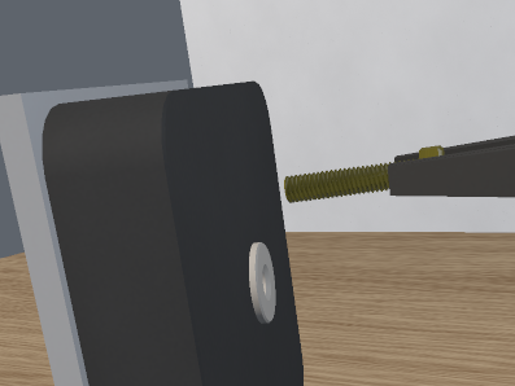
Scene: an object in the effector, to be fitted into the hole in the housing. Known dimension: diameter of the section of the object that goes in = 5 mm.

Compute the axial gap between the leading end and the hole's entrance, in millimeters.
12.2 mm

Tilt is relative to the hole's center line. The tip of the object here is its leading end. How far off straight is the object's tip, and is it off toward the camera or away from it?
5°, away from the camera

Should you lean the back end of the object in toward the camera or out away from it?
away

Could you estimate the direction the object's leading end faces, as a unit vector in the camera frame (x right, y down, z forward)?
[-0.97, 0.09, 0.21]

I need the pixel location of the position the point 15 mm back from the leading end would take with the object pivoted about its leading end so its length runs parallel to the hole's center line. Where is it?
[371, 181]

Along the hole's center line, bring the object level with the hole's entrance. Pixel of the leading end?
[221, 196]

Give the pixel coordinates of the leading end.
[287, 189]

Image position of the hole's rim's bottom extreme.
[268, 296]

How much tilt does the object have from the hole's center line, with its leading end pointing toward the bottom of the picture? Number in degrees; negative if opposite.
1

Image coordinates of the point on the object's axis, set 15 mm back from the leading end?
[369, 178]

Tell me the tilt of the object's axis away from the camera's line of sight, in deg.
74°

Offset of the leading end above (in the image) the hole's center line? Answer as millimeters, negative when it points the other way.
17.6

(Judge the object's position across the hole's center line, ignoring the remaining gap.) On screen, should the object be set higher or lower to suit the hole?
lower

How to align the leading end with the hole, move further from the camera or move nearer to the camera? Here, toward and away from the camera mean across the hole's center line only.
Further

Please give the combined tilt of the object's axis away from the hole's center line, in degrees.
6°
